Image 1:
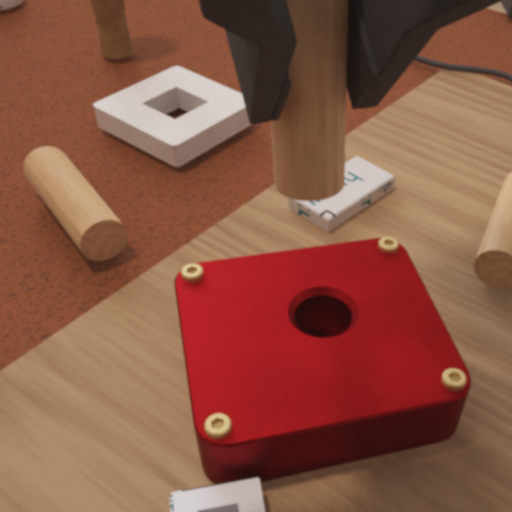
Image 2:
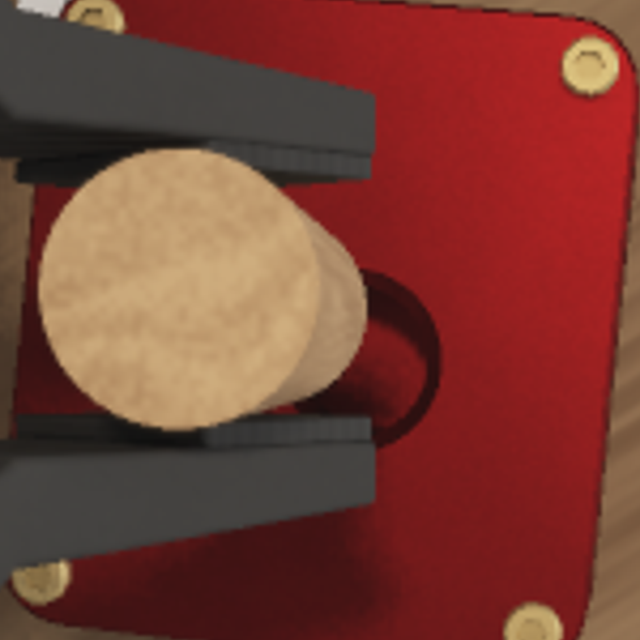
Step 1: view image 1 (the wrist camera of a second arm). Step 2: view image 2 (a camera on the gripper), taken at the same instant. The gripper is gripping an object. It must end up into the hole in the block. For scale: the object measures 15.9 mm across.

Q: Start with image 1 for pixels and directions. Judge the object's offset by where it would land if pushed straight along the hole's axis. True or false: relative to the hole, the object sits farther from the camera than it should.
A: False
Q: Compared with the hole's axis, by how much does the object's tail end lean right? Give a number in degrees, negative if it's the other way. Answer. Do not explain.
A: -2
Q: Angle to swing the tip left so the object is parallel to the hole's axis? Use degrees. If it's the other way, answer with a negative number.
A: 2
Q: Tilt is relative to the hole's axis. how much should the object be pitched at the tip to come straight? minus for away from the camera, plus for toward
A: -5°
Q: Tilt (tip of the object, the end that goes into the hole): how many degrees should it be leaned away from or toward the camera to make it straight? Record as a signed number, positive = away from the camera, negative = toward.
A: 5°
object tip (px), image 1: (309, 182)
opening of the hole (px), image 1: (323, 311)
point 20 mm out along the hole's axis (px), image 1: (326, 257)
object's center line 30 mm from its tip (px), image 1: (306, 48)
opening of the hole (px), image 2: (350, 360)
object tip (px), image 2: (271, 309)
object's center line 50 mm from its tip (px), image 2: (182, 289)
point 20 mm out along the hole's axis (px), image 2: (316, 362)
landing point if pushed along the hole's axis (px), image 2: (354, 317)
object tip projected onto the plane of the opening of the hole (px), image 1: (307, 314)
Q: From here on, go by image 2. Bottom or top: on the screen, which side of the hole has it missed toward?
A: top
